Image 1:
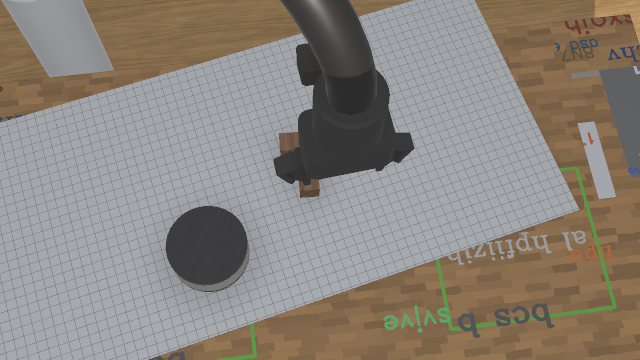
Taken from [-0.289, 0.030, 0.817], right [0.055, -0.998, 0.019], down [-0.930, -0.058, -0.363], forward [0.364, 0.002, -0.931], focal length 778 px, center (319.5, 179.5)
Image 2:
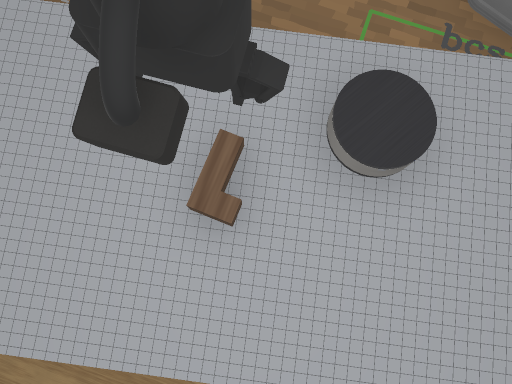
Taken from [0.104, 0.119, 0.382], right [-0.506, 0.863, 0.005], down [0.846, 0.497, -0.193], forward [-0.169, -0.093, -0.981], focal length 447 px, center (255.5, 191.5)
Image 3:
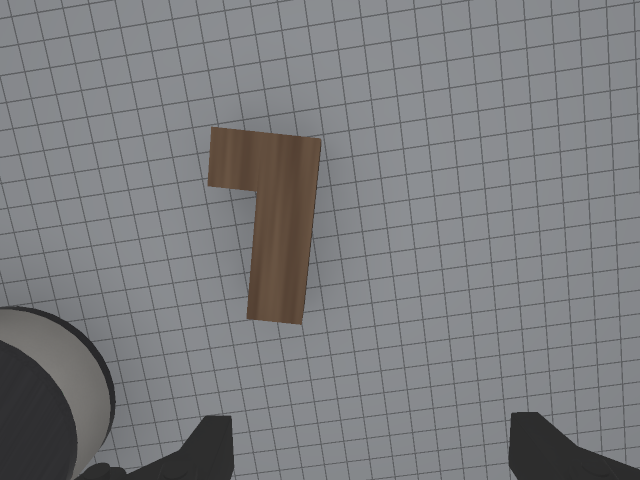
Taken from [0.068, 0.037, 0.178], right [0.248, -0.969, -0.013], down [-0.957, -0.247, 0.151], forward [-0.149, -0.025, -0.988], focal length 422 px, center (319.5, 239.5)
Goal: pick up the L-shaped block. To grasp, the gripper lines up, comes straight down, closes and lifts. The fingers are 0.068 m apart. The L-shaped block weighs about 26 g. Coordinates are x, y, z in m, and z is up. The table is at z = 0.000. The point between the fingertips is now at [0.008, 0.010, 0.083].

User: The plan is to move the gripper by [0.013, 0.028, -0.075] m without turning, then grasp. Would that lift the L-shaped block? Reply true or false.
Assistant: true

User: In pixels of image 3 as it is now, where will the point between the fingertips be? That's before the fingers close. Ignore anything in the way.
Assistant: [294, 284]
